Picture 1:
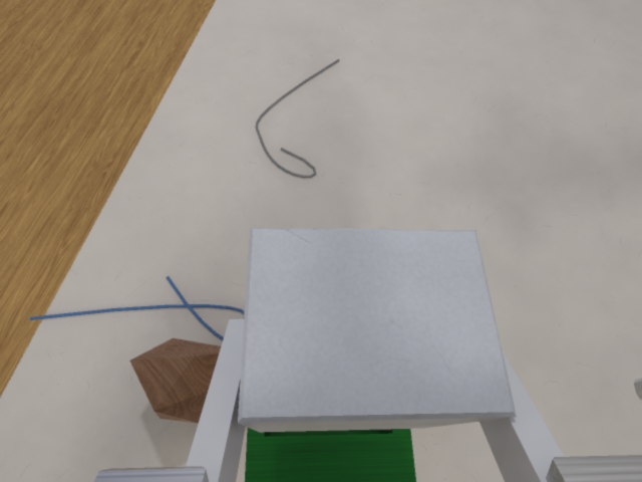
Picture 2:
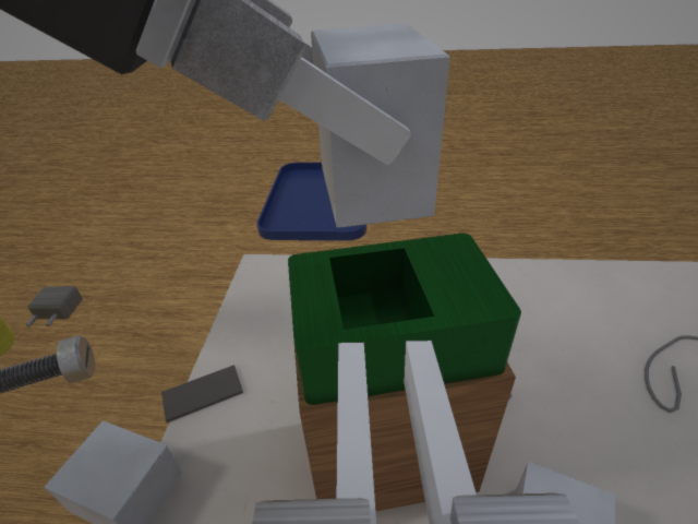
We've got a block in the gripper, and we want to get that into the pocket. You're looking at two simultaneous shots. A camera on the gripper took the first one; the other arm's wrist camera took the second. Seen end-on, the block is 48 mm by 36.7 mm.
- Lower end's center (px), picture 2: (373, 191)
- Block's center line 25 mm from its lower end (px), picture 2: (372, 132)
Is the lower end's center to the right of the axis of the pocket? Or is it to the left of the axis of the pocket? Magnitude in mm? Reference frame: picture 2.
1.7 mm left
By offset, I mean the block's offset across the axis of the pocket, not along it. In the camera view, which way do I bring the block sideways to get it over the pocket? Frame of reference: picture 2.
To the right
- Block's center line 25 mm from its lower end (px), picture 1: (350, 348)
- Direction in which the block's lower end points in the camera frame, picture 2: [0.04, 0.78, 0.63]
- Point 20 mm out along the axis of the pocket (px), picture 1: (331, 374)
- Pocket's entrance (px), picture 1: (327, 381)
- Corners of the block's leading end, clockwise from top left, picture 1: (266, 310), (406, 310), (420, 425), (262, 429)
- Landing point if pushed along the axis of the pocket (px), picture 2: (373, 284)
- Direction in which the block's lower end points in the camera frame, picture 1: [-0.07, 0.45, 0.89]
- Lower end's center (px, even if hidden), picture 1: (339, 365)
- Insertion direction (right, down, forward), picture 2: [0.04, 0.78, 0.62]
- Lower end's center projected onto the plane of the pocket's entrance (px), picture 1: (327, 386)
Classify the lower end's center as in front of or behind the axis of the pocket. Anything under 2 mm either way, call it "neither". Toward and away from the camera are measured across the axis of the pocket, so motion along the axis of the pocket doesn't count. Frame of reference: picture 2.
neither
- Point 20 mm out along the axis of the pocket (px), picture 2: (377, 251)
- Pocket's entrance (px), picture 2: (377, 284)
